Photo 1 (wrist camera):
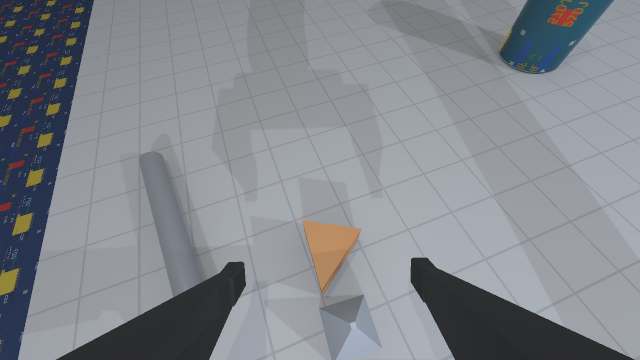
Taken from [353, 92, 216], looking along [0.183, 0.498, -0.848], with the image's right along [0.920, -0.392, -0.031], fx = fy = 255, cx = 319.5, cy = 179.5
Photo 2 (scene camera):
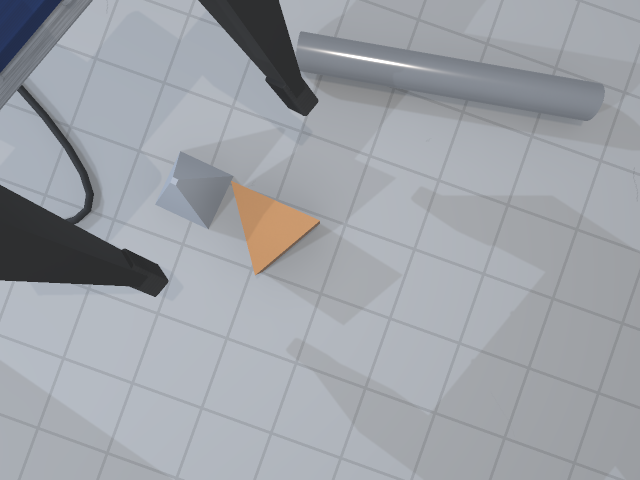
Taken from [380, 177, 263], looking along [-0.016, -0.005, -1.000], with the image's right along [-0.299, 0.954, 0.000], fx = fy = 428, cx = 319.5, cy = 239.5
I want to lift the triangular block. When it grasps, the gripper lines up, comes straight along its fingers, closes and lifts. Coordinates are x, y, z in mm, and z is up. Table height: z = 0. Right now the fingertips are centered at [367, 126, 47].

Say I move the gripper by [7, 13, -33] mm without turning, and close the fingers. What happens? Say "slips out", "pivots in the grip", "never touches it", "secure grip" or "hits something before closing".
secure grip

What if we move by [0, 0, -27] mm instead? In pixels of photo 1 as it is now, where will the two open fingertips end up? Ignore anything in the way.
[255, 281] and [400, 278]

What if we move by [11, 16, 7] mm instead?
[252, 242] and [413, 238]
